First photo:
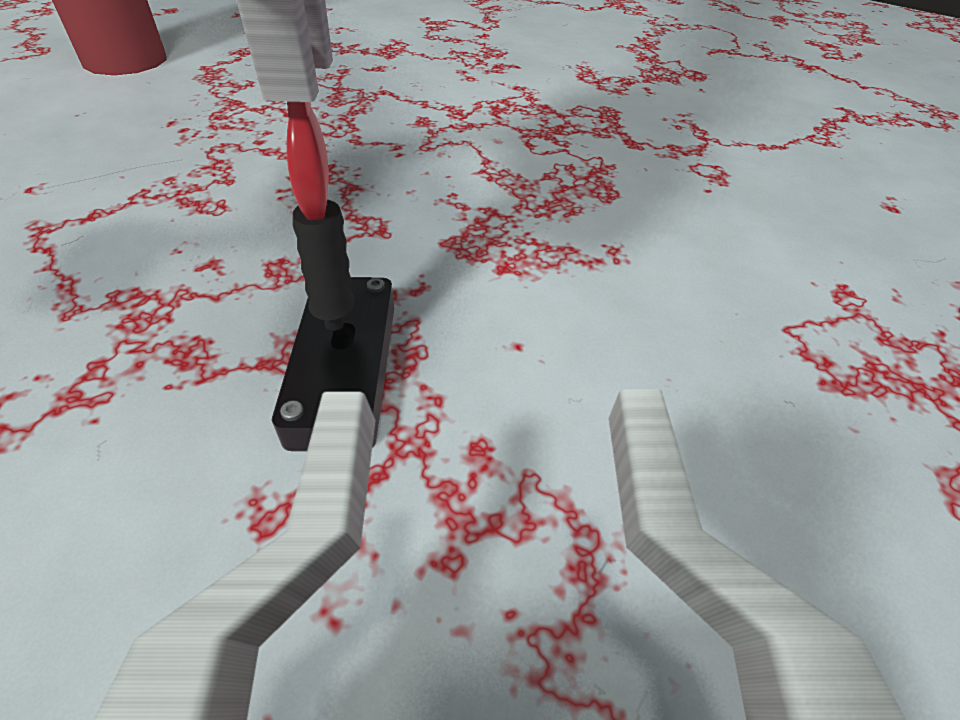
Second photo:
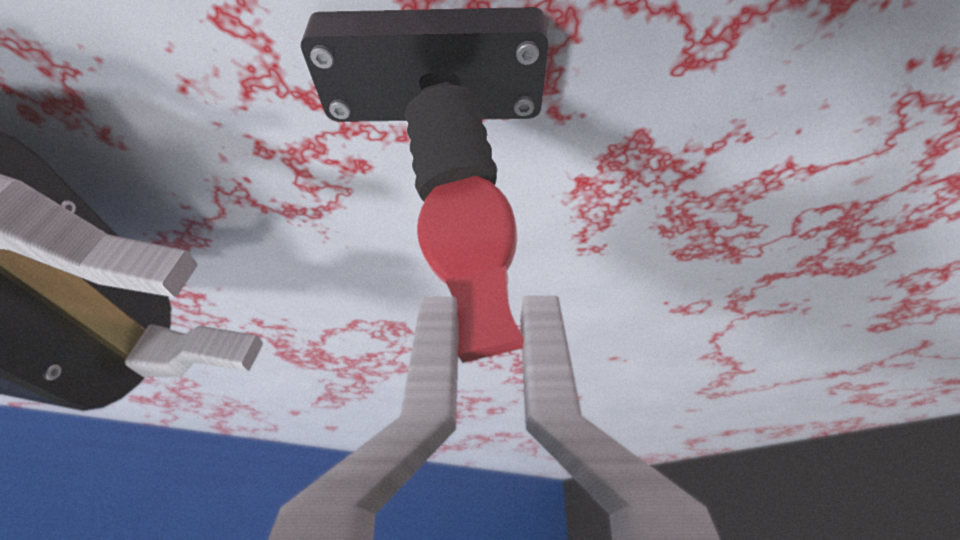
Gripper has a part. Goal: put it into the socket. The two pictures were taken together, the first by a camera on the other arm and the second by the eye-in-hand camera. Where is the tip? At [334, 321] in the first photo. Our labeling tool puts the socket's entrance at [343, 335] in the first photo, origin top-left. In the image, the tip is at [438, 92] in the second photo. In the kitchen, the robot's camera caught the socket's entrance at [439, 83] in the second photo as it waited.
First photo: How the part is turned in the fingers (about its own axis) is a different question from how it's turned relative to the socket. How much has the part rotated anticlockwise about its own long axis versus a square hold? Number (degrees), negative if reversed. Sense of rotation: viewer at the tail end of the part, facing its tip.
+9
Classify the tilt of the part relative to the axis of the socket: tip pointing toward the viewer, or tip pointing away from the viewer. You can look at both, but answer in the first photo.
Toward
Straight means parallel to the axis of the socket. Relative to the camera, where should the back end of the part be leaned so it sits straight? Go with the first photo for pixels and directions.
Toward the camera
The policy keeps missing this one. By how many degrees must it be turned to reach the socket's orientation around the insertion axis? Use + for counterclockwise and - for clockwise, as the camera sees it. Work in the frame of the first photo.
-9°
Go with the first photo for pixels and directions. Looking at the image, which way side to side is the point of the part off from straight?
Left
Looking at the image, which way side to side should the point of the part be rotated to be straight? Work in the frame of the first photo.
Right
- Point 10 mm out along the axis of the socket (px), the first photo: [338, 313]
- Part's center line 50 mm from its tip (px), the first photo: [308, 163]
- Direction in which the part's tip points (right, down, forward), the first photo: [-0.02, 0.80, 0.60]
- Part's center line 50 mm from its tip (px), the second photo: [467, 230]
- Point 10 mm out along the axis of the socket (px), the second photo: [438, 106]
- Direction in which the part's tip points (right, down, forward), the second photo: [-0.18, -0.82, 0.54]
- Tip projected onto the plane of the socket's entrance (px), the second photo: [439, 78]
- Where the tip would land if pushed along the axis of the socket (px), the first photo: [337, 335]
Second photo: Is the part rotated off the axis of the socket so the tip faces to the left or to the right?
Left
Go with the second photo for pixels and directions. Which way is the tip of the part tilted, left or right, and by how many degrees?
Left, 10 degrees
